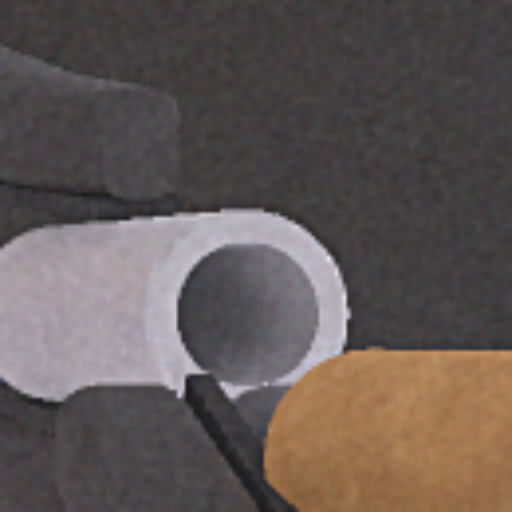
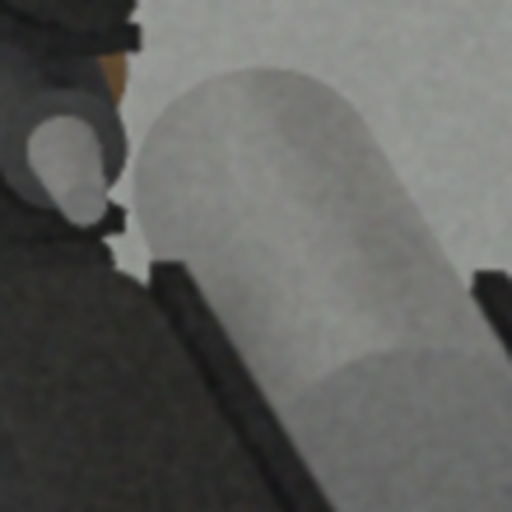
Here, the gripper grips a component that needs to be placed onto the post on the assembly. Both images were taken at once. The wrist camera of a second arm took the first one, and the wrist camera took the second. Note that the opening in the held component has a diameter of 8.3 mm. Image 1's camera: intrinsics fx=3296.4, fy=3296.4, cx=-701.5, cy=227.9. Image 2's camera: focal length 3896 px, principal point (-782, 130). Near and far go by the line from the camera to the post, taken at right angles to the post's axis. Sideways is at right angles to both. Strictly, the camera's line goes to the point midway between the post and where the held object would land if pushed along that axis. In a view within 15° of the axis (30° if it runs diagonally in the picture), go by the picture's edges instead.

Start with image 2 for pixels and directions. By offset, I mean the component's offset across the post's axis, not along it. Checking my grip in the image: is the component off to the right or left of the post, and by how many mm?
Right, 8.0 mm
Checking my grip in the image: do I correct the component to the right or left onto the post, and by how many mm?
Left, 8.0 mm
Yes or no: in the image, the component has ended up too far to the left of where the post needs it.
No
